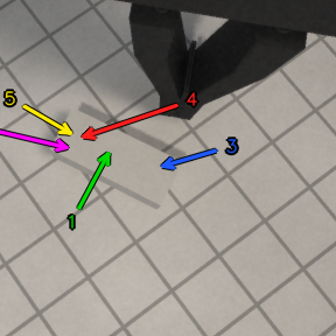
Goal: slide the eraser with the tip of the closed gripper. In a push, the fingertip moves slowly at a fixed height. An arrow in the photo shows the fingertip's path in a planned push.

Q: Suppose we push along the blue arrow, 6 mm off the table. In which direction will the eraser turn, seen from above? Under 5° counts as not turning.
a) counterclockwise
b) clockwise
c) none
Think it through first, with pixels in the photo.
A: The push goes from (215, 150) to (163, 166).
In the photo, it goes mostly left.
The center of mass is at (115, 159).
The push's line passes below the center of mass.
Pushing left, below the center of mass, turns it clockwise.
Answer: b
